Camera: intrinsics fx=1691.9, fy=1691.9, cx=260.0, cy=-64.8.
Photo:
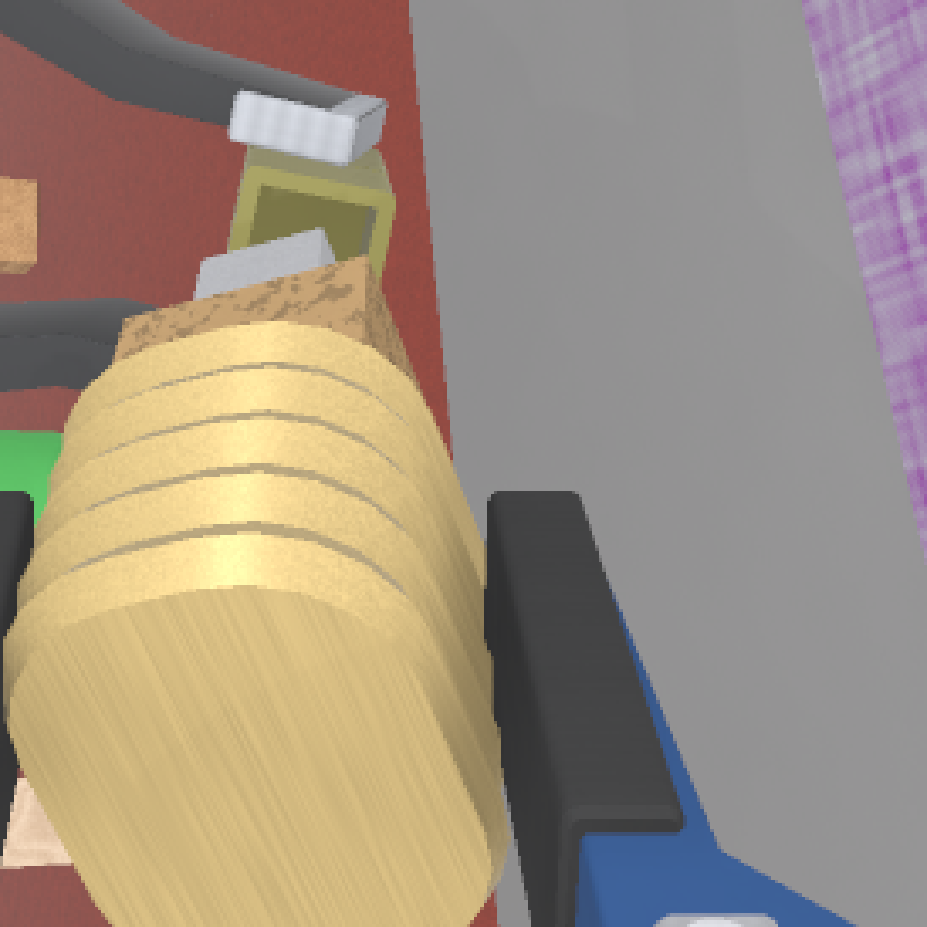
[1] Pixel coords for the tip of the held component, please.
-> x=299, y=326
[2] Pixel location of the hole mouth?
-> x=298, y=295
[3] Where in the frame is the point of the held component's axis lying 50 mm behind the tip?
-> x=257, y=740
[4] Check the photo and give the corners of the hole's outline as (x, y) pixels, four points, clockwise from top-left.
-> x=260, y=184, x=377, y=208, x=336, y=406, x=220, y=382
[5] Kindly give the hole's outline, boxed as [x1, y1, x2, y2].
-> [220, 184, 377, 406]
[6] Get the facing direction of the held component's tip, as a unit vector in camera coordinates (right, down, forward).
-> [0.08, -0.38, 0.92]
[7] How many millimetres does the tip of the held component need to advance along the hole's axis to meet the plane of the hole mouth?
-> Hard to tell from nearly end-on: probably 5 to 24 mm. A side view would help.
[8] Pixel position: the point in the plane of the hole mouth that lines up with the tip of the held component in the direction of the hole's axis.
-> x=298, y=295
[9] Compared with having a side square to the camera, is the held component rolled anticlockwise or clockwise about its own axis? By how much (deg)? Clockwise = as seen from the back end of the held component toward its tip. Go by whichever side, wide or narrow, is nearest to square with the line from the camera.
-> Anticlockwise, 25°
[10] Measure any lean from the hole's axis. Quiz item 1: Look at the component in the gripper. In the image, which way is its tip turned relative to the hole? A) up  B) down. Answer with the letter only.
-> A
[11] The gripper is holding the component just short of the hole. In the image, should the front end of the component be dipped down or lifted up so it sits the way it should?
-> down
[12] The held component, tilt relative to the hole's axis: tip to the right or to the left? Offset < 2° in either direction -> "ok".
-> Right
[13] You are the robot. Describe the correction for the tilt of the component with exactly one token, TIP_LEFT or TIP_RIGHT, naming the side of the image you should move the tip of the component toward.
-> TIP_LEFT
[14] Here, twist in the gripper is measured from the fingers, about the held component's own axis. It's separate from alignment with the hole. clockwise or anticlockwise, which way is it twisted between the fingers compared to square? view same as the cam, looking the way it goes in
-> anticlockwise
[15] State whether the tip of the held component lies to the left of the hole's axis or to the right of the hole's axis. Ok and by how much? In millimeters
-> 0.0 mm
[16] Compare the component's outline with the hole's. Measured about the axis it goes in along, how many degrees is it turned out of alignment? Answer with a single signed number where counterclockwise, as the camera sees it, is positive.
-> +31 degrees
